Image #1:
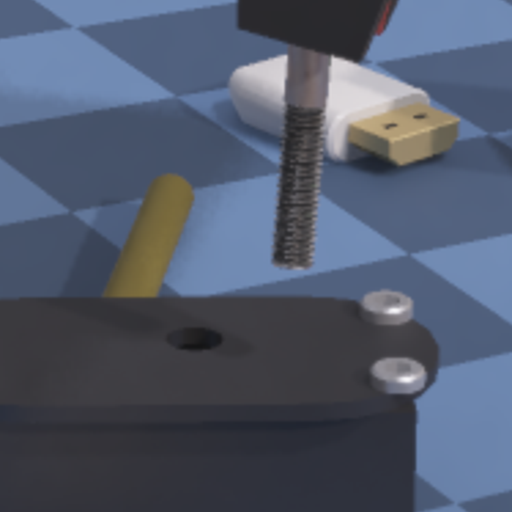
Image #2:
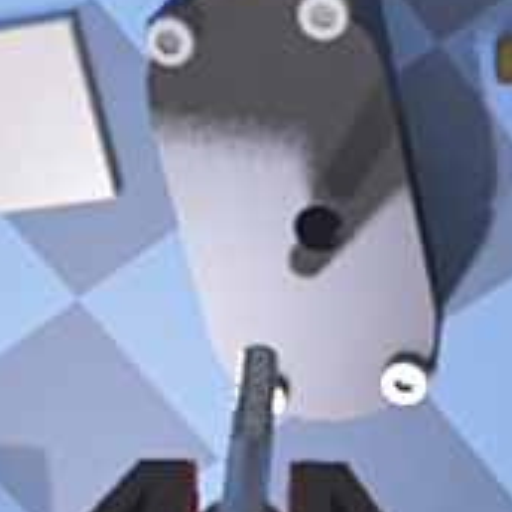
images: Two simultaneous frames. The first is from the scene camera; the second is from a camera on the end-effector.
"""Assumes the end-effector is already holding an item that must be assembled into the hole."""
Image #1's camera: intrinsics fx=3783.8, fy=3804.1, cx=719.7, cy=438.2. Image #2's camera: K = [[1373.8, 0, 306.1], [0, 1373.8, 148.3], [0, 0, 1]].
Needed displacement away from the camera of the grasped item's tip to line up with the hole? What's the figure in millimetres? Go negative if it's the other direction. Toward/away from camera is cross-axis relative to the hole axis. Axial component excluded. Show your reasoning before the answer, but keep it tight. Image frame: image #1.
Image #1: tip at [291, 264], hole at [194, 339]
Image #2: tip at [259, 359], hole at [318, 228]
Let g be the gap along the axis, d the offset away from image #1's camera, and s the offset to the right in image #1
s ≈ 10.9 mm
In image #1 it looks 8.4 mm out along the axis: 0.91 g + 0.41 d - 0.01 s = 8.4
In image #2 it looks -1.7 mm across the axis (right is positive): 0.89 d + 0.46 s = -1.7
Solving: g = 12.7 mm, d = -7.5 mm
Final answer: +7.5

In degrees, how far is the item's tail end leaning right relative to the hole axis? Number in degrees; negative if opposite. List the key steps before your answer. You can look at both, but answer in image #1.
Tip at [291, 264]
20 mm back along its center line: [306, 90]
If it were straight, that would be at [293, 95]
The difference has a component of 12.8 px right
At about 9.11 px/mm, that's 12.8 / 9.11 = 1.4 mm
Its tail end leans asin(1.4 / 20) = 4° that way, so its tip points left
Final answer: +4

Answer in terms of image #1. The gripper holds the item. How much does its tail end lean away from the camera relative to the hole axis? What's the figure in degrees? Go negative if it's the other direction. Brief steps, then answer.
If it were straight, the item would be seen about 67° from end-on
It's seen about 74° from end-on
Its tail end leans 74 - 67 = 7° away from the camera, so its tip points towards the camera
Final answer: +7

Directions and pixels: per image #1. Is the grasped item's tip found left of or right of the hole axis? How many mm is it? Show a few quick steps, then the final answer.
Tip at [291, 264], hole at [194, 339]
Gap along the axis ≈ 12.6 mm
Pushed straight in, it lands at [290, 367]
Its miss has a component of 96.1 px right
Scale that way ≈ 8.8 px/mm
Offset = 96.1 / 8.8 = 10.9 mm
Final answer: Right, 10.9 mm

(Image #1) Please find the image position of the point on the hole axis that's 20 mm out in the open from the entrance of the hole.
[194, 176]

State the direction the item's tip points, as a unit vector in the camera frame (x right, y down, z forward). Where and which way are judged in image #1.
[-0.12, 0.94, 0.31]

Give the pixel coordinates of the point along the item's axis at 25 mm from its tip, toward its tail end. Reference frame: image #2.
[245, 491]

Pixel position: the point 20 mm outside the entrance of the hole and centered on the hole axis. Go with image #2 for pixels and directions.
[293, 302]

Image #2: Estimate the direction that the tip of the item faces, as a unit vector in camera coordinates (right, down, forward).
[0.02, -0.41, 0.91]

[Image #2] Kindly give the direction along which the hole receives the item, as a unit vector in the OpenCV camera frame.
[0.15, -0.37, 0.92]

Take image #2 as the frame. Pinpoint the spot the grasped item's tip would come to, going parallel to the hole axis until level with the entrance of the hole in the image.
[276, 310]

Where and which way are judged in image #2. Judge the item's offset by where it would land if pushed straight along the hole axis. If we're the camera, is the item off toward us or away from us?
away from us

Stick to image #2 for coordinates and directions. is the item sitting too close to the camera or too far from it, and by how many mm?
too far from the camera, 13.2 mm

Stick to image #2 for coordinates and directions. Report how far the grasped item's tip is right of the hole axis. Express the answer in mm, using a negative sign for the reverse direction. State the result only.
-1.6
